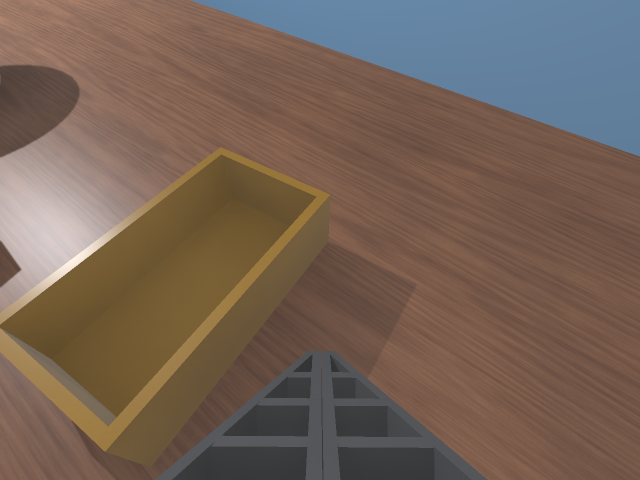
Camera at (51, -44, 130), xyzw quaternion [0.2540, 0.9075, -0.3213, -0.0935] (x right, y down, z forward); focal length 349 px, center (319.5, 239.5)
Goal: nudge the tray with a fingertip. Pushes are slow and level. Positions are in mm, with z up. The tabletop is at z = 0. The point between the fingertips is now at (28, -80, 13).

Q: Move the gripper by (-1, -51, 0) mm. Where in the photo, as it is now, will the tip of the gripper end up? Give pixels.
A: (259, 252)

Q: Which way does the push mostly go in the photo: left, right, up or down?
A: up

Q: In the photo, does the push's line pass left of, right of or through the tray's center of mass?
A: Right of it

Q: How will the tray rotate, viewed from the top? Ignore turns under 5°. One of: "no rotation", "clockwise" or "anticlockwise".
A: anticlockwise

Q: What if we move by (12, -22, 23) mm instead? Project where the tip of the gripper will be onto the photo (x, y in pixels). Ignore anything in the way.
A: (252, 287)

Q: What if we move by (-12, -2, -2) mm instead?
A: (347, 335)

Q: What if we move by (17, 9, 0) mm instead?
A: (288, 409)

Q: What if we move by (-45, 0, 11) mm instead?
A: (428, 280)
